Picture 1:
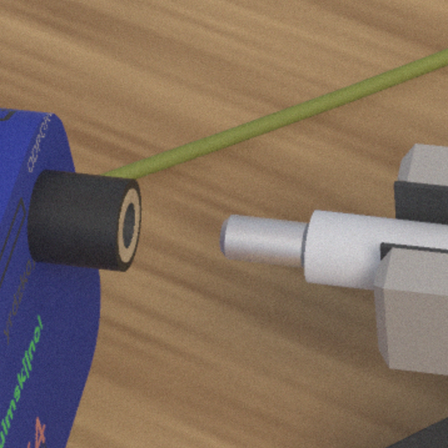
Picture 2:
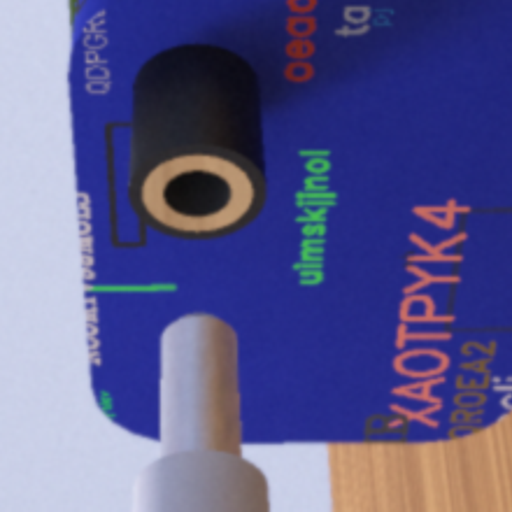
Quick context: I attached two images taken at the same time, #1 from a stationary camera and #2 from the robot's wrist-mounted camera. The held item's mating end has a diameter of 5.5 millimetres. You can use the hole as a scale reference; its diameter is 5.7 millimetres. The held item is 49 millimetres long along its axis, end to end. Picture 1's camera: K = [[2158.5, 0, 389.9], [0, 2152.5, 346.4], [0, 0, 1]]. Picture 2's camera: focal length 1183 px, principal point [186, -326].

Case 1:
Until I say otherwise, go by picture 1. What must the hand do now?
It's lined up and straight, so push it straight in.
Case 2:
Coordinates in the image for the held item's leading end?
[223, 236]
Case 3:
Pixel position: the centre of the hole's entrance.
[128, 225]
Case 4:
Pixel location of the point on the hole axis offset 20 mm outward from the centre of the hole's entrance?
[288, 243]
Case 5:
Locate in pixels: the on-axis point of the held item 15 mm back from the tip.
[344, 250]
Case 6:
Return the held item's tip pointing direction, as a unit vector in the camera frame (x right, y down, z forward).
[-0.98, -0.12, 0.13]
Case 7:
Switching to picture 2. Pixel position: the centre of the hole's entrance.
[197, 193]
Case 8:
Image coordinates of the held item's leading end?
[199, 329]
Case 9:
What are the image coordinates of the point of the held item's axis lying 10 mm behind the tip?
[201, 473]
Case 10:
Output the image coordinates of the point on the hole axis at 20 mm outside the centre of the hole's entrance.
[200, 444]
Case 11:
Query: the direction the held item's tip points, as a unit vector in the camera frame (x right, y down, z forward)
[0.00, -0.46, 0.89]
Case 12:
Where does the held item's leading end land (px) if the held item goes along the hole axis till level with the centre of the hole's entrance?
[197, 193]
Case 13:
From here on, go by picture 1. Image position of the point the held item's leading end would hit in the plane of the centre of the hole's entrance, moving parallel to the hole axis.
[128, 225]
